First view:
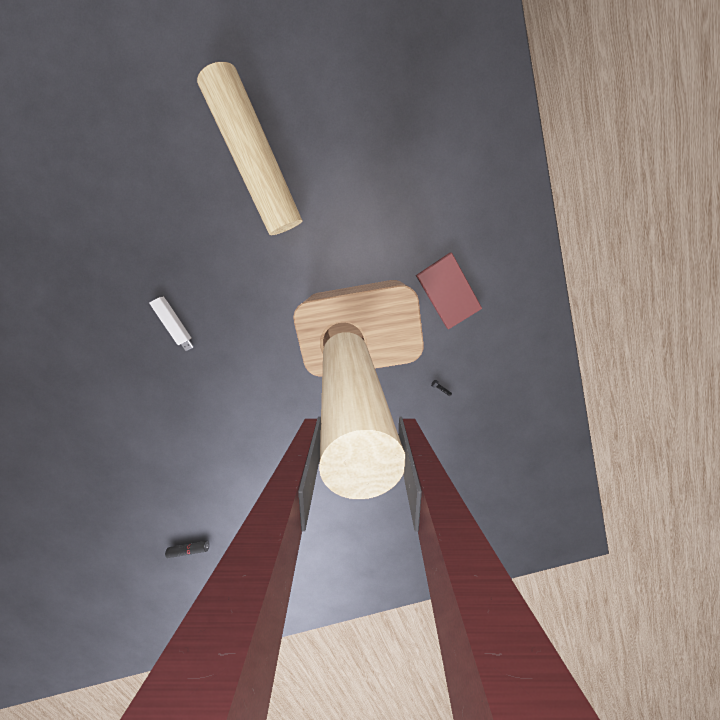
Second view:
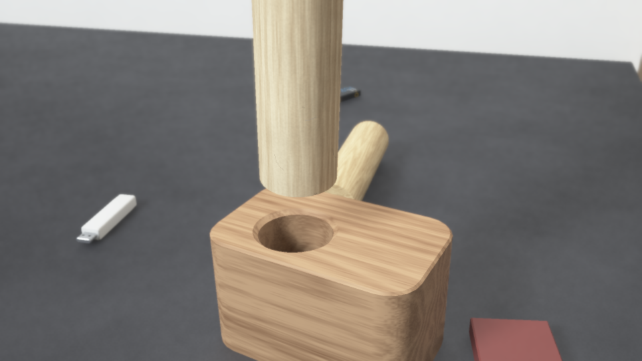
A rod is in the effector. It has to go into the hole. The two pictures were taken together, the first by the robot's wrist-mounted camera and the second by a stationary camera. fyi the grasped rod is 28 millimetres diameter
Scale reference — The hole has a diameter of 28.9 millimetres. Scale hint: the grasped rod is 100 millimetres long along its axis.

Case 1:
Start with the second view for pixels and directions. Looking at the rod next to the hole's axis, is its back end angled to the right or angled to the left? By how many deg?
right, 2 degrees
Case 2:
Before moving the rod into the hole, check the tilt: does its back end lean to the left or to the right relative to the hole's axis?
right
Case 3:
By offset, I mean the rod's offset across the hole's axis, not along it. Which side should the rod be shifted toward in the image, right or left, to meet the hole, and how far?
Left, 1.8 mm
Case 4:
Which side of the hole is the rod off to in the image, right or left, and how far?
Right, 1.8 mm
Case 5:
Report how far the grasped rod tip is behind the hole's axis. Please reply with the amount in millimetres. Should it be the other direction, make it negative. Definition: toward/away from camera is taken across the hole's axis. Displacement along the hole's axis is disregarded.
-1.7
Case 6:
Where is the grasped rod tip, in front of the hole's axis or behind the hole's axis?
in front
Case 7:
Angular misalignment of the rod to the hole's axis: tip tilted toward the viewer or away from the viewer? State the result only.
away
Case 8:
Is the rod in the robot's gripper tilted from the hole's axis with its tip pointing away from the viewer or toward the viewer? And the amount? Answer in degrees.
away, 7 degrees
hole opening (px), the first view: (343,343)
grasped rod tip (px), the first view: (345,353)
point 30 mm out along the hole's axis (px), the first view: (341,357)
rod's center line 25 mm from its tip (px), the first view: (348,370)
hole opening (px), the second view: (295,229)
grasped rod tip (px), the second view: (298,175)
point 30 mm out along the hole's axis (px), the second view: (292,157)
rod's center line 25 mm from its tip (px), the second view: (298,113)
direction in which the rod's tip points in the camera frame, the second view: [-0.02, 0.84, 0.54]
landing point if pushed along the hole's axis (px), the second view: (300,231)
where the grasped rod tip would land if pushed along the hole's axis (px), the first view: (347,343)
